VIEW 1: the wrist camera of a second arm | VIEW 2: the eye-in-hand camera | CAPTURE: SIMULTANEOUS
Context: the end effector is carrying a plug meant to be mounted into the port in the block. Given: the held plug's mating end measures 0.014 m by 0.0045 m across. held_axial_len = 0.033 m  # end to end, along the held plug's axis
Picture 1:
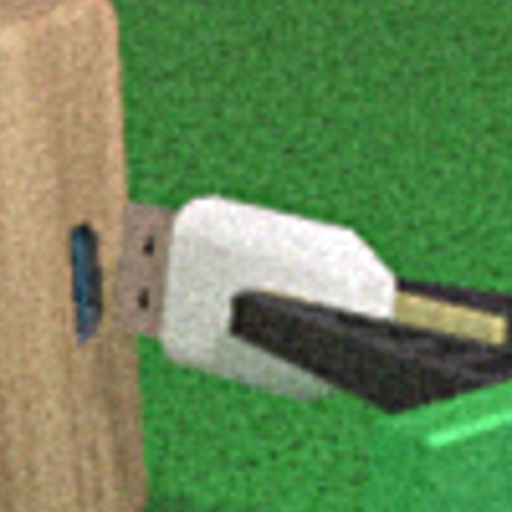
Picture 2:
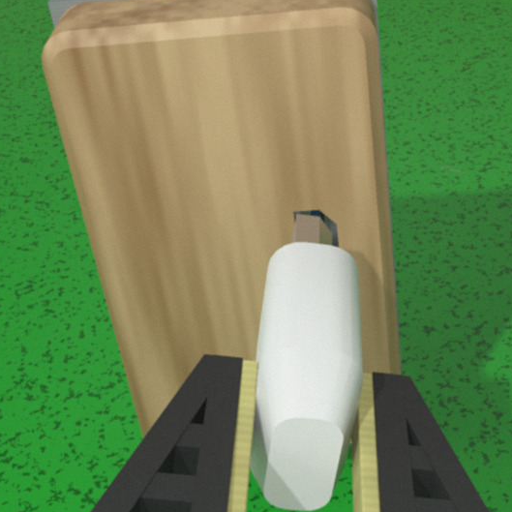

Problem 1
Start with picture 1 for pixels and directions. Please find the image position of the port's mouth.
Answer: (86, 281)

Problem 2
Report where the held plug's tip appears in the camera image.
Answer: (130, 262)

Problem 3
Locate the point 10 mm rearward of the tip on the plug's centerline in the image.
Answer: (199, 281)

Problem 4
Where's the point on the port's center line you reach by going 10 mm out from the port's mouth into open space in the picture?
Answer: (154, 300)

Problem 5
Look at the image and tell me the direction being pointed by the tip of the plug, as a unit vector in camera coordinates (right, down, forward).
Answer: [-0.87, -0.13, 0.48]

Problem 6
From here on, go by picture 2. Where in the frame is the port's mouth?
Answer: (319, 258)

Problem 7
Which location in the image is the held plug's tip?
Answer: (307, 263)

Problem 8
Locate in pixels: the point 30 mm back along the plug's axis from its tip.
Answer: (303, 439)

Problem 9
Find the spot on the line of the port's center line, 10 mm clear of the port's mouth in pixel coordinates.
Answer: (319, 304)

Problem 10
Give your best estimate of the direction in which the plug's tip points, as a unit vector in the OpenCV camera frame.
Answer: [-0.02, -0.56, 0.83]

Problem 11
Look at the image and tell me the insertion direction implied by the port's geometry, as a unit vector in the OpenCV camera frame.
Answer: [-0.02, -0.56, 0.83]

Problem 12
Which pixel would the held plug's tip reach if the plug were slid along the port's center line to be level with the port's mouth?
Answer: (308, 229)

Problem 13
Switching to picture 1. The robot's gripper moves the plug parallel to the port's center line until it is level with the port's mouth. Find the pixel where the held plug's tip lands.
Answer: (78, 247)

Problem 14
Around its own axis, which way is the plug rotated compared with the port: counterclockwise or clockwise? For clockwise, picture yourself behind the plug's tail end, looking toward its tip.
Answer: clockwise

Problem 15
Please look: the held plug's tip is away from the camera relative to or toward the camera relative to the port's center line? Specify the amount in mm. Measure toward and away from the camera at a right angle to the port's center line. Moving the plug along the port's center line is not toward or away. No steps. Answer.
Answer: toward, 3.1 mm

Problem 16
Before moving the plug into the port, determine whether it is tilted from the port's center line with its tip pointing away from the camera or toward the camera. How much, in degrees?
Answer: 0°
